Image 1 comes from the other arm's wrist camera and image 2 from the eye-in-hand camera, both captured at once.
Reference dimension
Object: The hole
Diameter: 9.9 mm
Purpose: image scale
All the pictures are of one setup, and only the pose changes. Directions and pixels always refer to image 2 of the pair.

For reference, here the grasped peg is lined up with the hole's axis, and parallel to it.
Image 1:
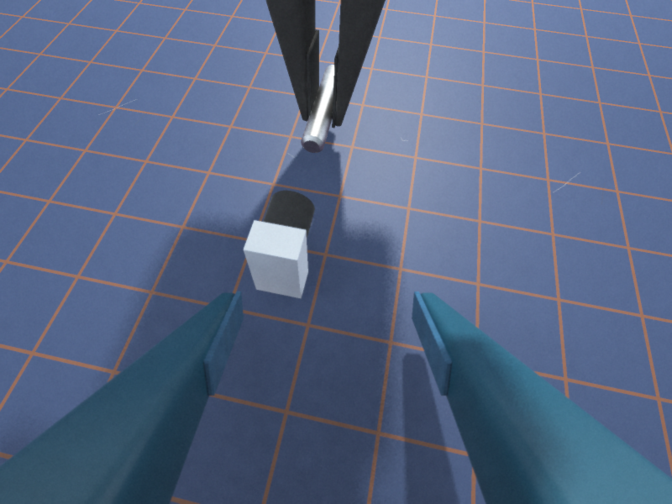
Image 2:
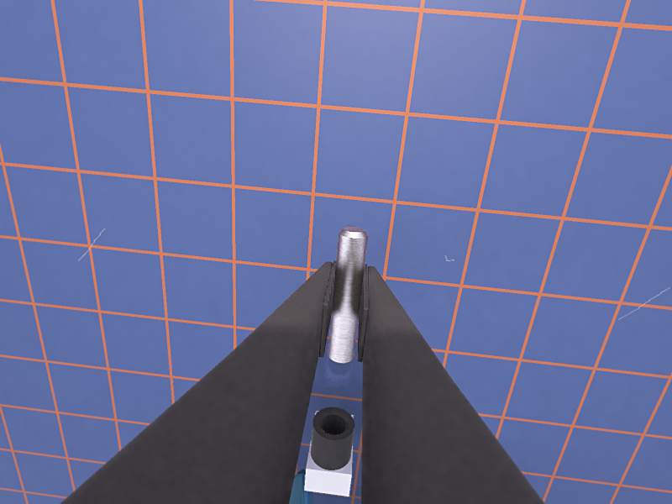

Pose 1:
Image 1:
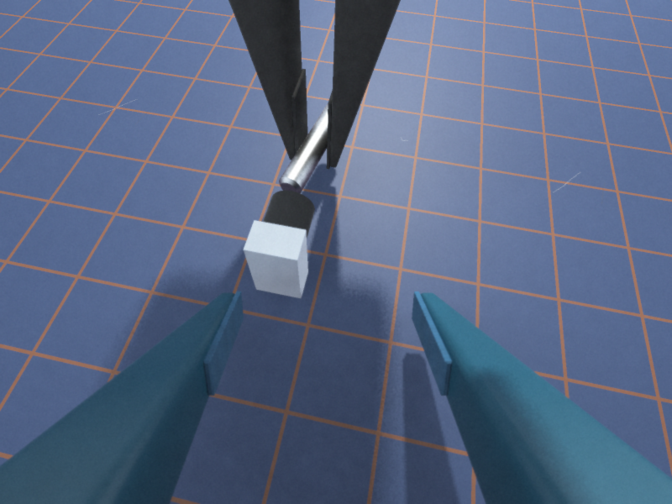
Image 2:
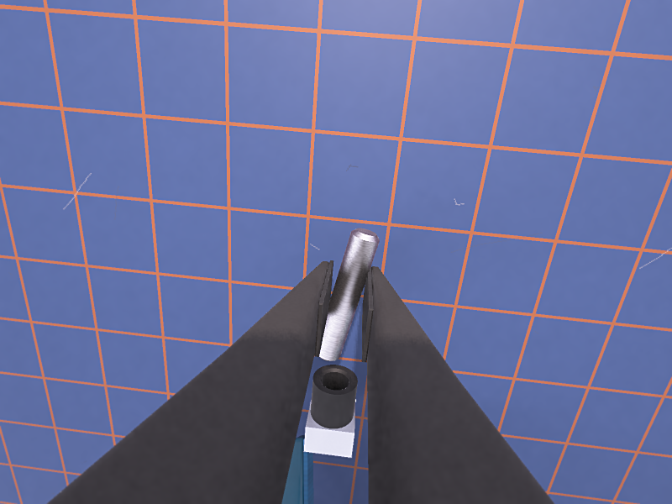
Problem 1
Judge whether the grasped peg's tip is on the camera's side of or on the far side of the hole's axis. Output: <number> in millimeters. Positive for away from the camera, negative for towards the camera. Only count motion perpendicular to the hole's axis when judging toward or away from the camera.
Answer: 1.9
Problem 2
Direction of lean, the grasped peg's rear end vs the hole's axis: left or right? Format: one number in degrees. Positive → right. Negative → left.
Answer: 11
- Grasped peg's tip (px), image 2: [326, 355]

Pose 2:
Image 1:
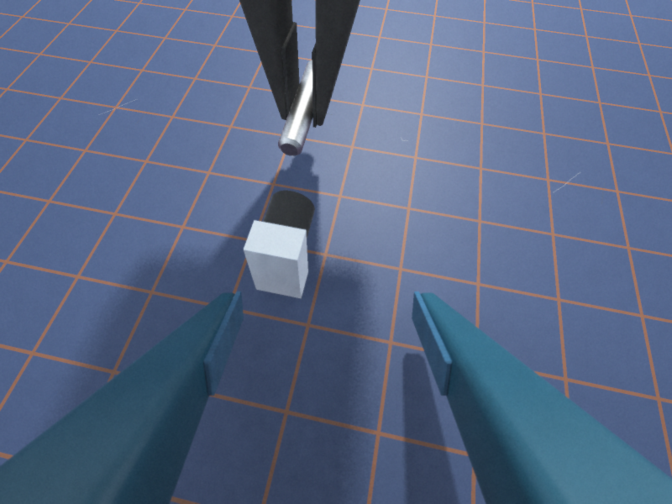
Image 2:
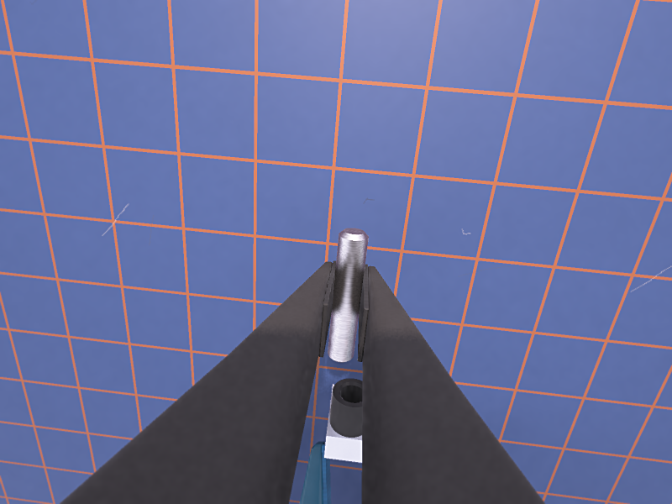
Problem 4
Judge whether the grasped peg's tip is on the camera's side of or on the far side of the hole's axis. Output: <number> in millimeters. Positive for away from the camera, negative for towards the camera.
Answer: -6.2
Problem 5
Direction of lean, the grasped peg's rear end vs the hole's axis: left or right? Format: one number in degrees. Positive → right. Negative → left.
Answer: 0
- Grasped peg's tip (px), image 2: [340, 356]

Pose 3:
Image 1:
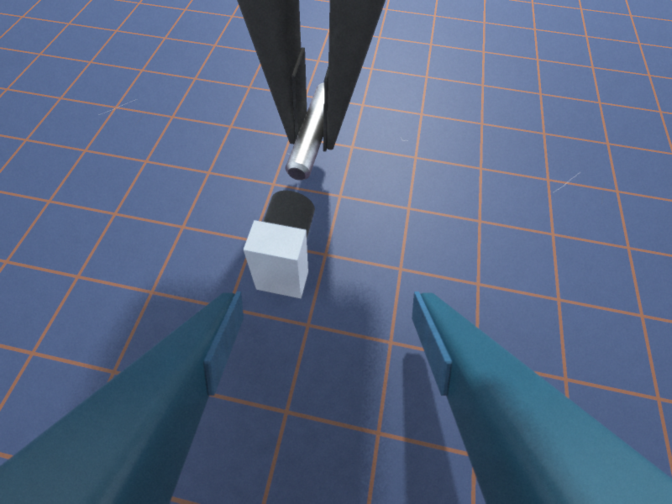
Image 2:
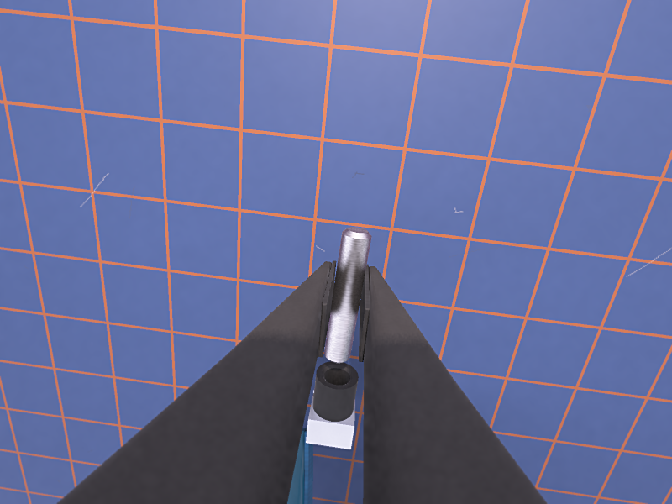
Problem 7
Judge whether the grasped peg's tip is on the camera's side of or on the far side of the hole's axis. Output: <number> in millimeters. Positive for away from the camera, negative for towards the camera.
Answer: -4.5
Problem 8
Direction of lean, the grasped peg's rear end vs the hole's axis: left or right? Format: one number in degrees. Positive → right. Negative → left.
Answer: 2
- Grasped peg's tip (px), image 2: [336, 357]

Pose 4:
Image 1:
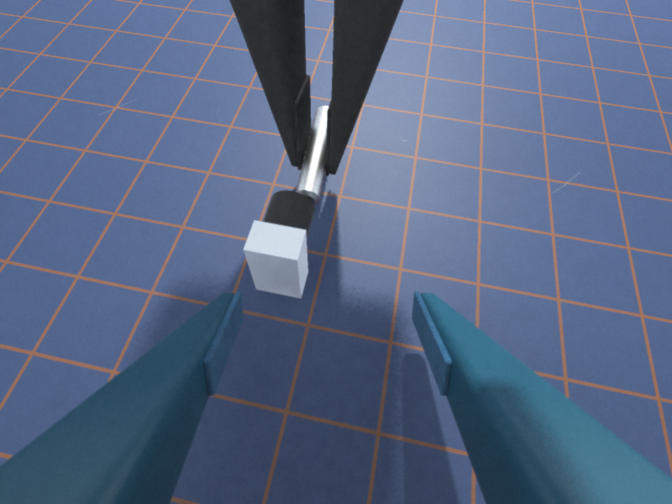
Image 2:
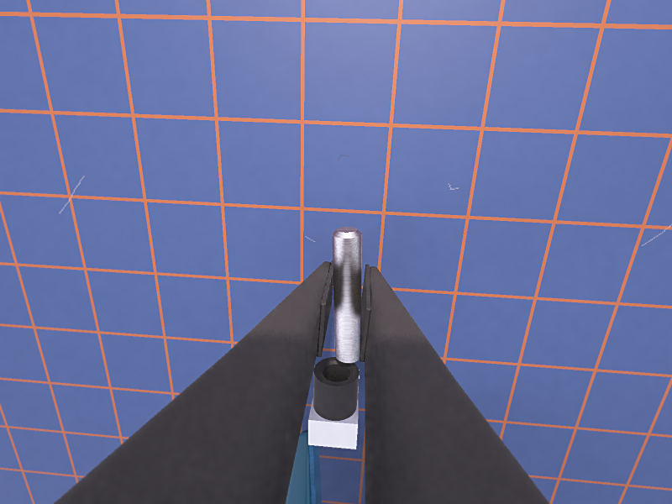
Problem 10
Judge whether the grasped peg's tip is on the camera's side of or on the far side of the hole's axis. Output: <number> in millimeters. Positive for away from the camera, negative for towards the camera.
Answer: 1.8
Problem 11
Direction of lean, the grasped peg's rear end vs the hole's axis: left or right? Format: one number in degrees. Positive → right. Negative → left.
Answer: -3
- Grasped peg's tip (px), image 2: [348, 358]
